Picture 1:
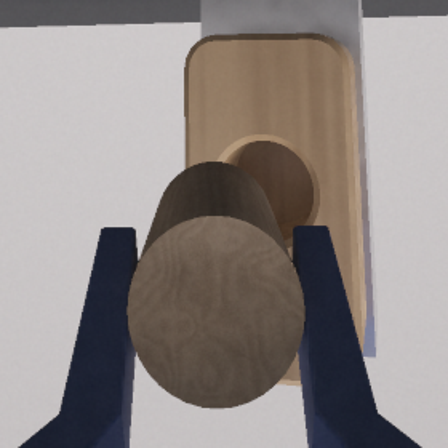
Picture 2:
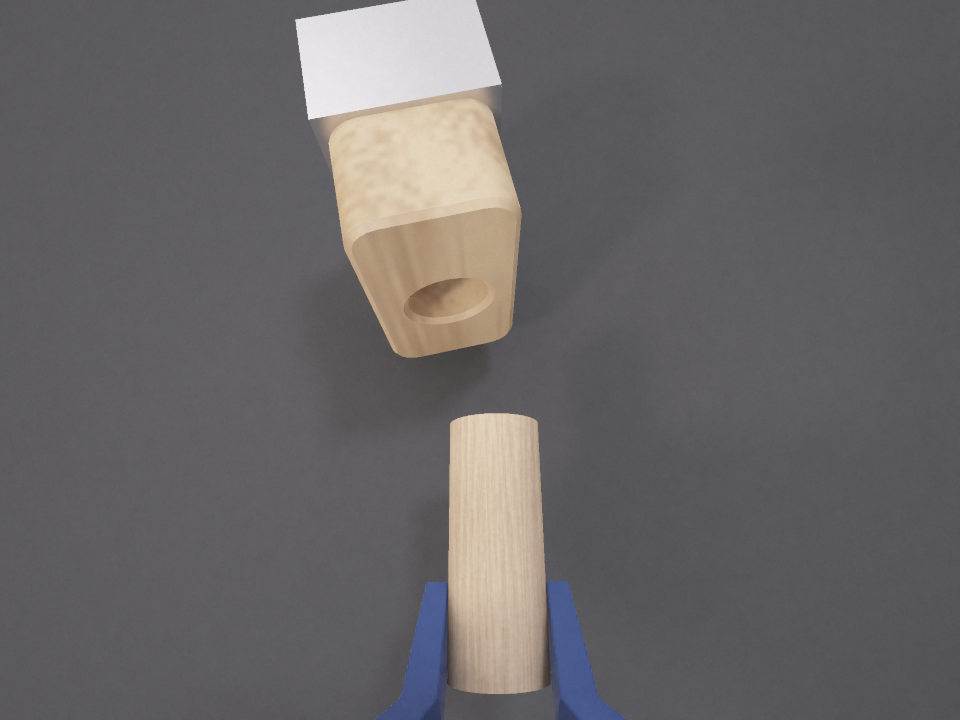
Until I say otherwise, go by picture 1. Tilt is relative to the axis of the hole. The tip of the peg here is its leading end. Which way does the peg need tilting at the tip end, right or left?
Right
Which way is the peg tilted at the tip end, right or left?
Left
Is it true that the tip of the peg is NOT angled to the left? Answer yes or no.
no
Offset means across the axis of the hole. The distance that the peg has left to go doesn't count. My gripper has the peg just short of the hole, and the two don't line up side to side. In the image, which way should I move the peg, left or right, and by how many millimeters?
Right, 3.7 mm
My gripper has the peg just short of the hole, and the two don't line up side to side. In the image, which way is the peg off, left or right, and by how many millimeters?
Left, 3.7 mm
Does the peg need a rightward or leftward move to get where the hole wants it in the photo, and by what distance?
Rightward, 3.7 mm
